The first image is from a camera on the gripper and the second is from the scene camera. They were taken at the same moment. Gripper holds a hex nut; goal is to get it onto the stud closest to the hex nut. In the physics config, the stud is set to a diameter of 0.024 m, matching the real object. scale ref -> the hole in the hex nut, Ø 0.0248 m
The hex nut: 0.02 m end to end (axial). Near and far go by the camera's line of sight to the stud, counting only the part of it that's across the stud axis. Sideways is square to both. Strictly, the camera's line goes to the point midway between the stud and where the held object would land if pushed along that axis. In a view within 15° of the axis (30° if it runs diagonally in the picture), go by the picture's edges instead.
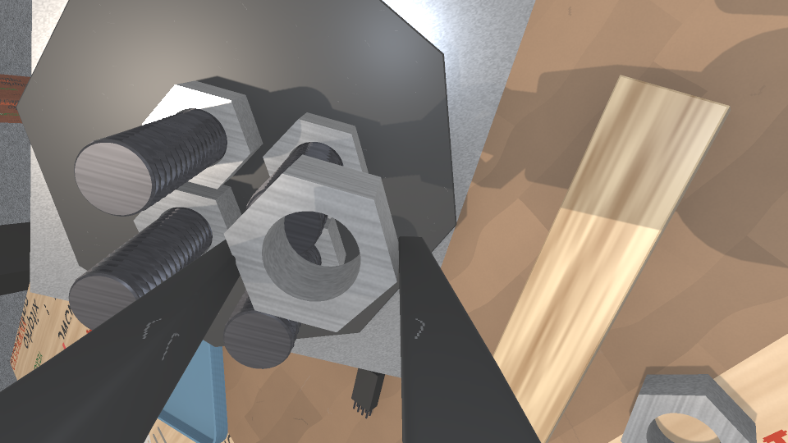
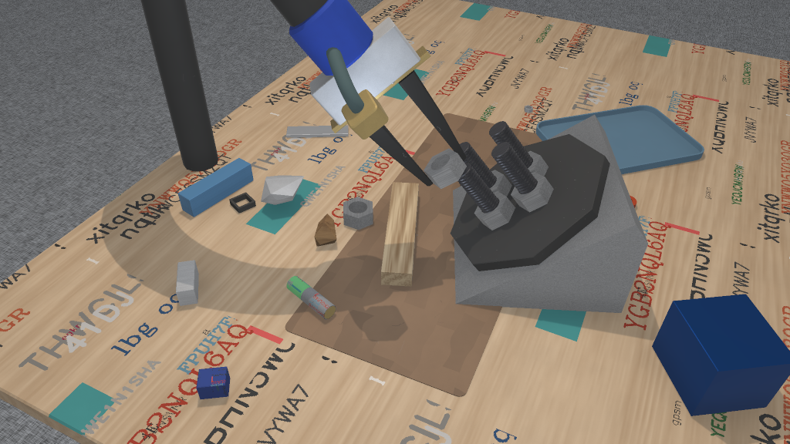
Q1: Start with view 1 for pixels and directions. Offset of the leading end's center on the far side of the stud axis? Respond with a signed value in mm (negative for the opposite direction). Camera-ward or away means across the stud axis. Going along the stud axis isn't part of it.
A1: -6.9

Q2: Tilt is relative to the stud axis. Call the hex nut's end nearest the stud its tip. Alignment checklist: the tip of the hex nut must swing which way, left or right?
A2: left

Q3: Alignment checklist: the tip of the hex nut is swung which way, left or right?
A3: right
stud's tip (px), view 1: [282, 223]
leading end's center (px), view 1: [326, 227]
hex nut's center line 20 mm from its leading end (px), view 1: [311, 257]
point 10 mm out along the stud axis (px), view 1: [274, 236]
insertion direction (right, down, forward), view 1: [0.00, -0.36, 0.93]
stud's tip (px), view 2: [461, 170]
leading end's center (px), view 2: [449, 174]
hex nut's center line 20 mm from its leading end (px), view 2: [440, 162]
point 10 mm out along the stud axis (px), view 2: [456, 164]
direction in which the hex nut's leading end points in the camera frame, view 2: [0.56, 0.66, 0.51]
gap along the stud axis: 4.8 mm
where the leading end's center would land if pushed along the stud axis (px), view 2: [452, 177]
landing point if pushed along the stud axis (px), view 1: [328, 221]

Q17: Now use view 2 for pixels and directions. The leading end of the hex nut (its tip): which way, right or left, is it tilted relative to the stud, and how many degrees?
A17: Left, 3°

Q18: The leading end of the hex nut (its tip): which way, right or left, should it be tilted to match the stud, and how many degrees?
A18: Right, 3°
